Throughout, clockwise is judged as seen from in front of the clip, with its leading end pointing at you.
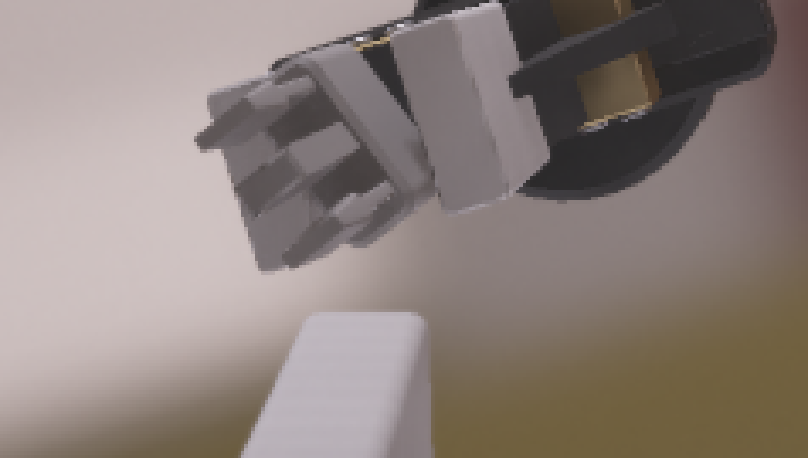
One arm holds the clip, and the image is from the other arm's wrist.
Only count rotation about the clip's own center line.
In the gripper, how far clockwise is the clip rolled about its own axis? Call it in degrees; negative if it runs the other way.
-20.1
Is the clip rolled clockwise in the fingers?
No
